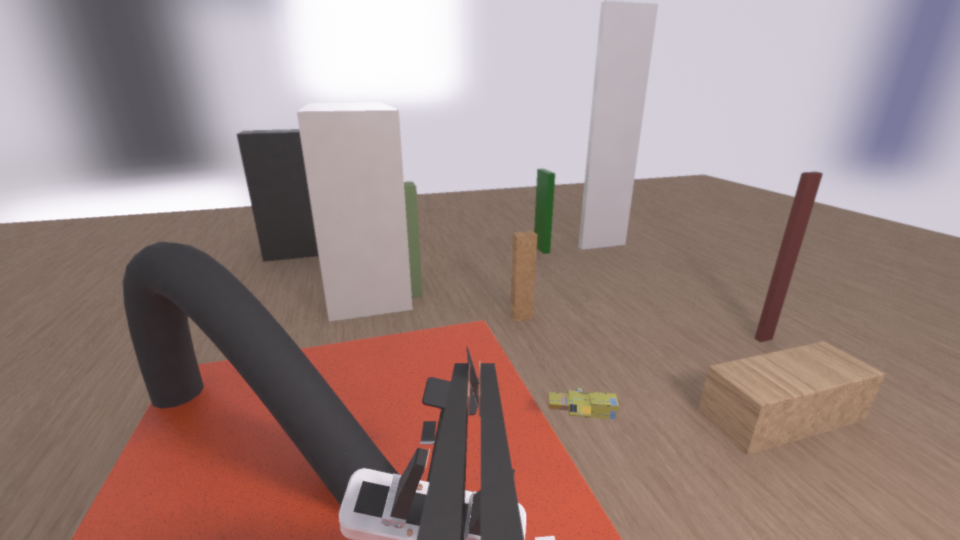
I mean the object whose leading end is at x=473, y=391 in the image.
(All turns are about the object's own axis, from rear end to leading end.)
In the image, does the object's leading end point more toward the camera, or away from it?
away
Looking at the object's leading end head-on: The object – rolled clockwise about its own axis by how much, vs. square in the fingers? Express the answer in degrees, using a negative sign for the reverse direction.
18
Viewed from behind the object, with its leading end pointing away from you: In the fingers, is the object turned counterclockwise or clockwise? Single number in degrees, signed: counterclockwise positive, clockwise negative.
18
